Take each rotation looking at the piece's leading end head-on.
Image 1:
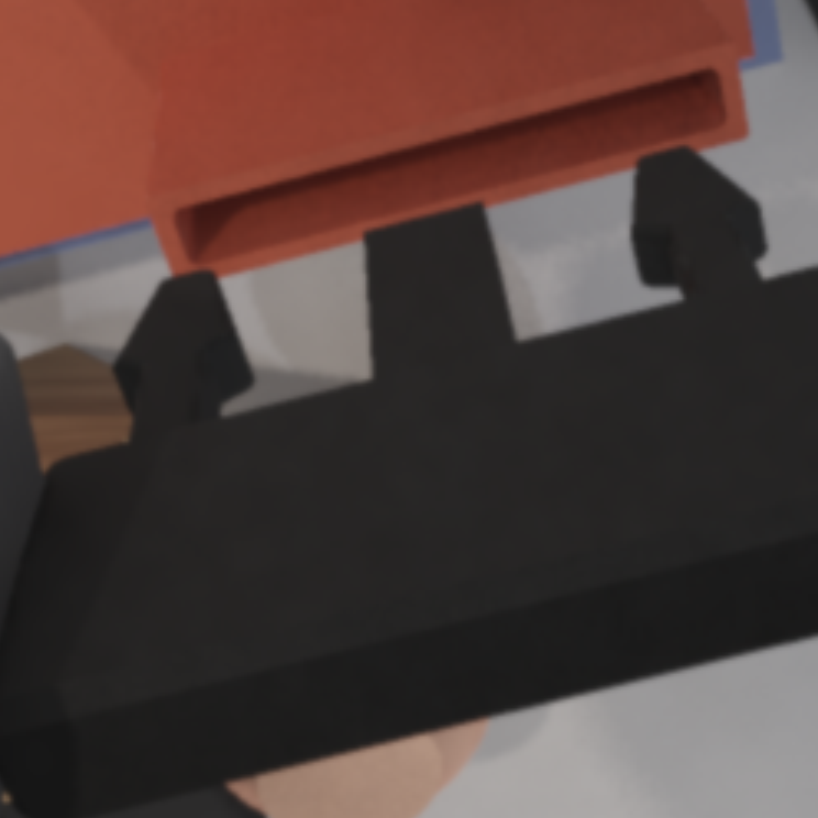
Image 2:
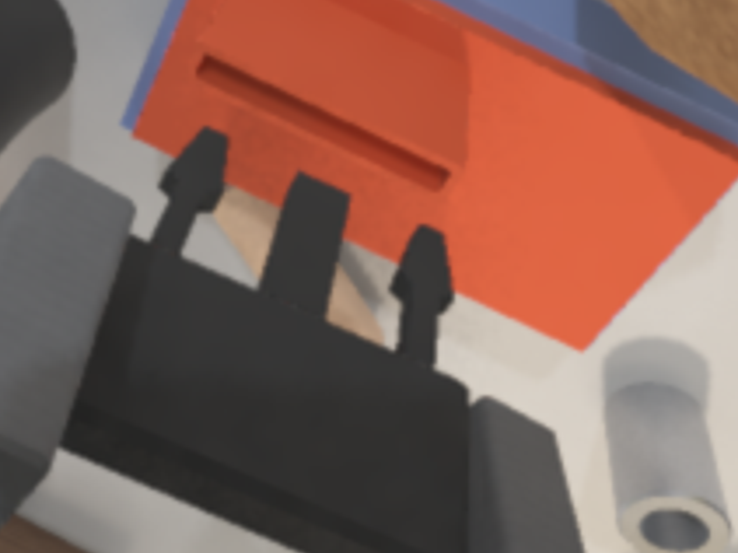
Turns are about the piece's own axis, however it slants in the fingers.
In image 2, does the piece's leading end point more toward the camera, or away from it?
away
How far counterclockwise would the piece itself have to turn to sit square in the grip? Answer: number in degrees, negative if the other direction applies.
13.0
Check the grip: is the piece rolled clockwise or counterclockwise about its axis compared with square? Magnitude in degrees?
clockwise, 13.0°
